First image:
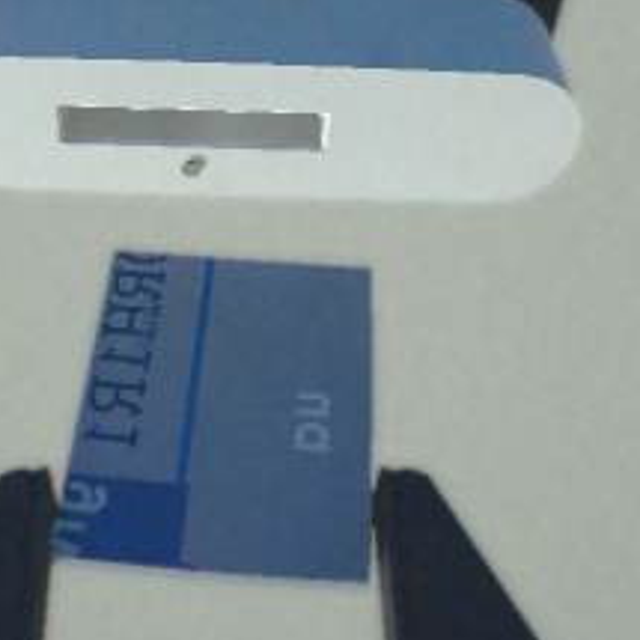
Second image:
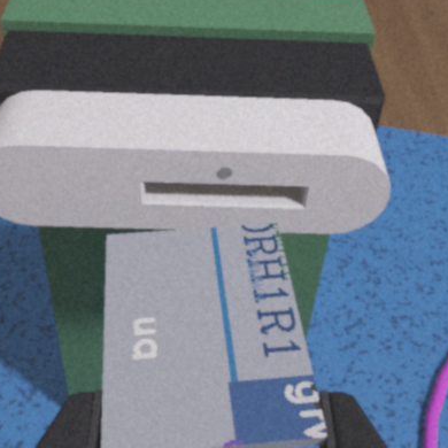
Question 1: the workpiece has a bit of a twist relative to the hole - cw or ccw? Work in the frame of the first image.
ccw
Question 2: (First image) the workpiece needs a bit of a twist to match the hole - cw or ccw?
cw
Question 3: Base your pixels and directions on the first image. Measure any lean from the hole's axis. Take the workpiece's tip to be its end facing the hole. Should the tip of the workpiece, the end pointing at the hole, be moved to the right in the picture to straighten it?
No
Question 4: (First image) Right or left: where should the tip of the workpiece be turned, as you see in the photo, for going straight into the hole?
left
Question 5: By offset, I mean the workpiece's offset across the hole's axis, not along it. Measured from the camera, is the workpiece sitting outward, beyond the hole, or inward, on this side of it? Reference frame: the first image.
Outward
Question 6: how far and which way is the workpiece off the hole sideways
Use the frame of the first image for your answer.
5 mm right
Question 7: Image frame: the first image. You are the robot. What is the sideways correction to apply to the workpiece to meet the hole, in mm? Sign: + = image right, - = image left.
-5 mm
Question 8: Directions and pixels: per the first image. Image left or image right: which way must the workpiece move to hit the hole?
Image left
